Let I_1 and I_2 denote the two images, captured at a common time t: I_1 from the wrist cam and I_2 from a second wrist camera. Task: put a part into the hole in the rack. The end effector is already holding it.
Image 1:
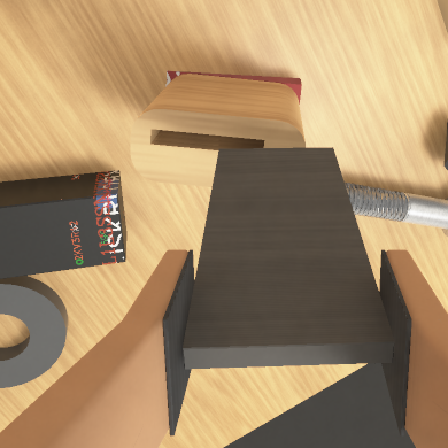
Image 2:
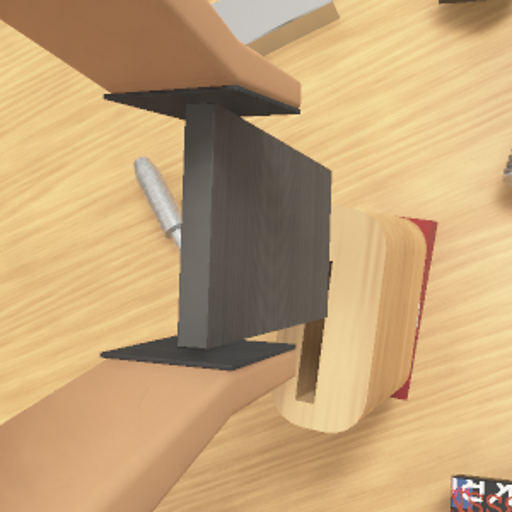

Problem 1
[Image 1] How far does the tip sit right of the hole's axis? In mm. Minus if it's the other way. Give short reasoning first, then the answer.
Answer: Tip at (276, 154), hole at (207, 142)
Gap along the axis ≈ 5.2 mm
Pushed straight in, it lands at (276, 149)
Its miss has a component of 69.1 px right
Scale that way ≈ 2.87 px/mm
Offset = 69.1 / 2.87 = 24.1 mm
=> 24.1
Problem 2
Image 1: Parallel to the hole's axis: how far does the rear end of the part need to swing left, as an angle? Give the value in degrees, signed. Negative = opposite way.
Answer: 2
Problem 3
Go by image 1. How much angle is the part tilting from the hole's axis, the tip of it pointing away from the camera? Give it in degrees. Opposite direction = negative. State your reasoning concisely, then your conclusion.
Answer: If it were straight, the part would be seen about 19° from end-on
It's seen about 24° from end-on
Its rear end leans 24 - 19 = 5° away from the camera, so its tip points towards the camera
=> -5
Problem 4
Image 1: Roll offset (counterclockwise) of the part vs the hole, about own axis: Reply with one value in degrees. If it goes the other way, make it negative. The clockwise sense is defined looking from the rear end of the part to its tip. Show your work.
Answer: Across its tip, its midline runs from (219, 155) to (332, 153)
Matched to the hole, that would run from (219, 149) to (332, 159)
So it's rolled about 6° counterclockwise
=> 6
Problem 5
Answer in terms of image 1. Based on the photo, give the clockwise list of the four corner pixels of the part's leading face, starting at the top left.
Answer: (219, 148), (333, 147), (332, 160), (219, 162)
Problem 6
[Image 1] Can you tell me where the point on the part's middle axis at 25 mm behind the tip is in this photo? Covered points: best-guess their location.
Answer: (278, 187)
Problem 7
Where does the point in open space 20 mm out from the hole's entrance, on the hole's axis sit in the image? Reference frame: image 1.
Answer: (199, 161)
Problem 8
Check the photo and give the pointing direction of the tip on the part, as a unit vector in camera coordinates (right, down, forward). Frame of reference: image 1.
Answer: [-0.04, -0.37, 0.93]
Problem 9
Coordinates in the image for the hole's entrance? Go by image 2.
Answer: (313, 331)
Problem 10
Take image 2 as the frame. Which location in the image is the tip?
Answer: (320, 243)
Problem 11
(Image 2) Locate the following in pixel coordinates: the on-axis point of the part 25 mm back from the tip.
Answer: (298, 240)
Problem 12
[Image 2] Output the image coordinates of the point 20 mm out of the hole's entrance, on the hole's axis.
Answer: (290, 338)
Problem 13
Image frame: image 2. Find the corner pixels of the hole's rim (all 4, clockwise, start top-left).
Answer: (313, 258), (332, 261), (314, 404), (294, 400)
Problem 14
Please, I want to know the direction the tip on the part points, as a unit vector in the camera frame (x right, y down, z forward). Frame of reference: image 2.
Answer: [0.33, 0.04, 0.94]
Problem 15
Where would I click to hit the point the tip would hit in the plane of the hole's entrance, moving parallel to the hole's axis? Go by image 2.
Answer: (326, 243)
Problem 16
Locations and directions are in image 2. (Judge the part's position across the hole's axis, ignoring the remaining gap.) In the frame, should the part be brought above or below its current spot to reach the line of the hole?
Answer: Below
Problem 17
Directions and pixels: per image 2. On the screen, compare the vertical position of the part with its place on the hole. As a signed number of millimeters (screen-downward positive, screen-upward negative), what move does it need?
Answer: +23.0 mm
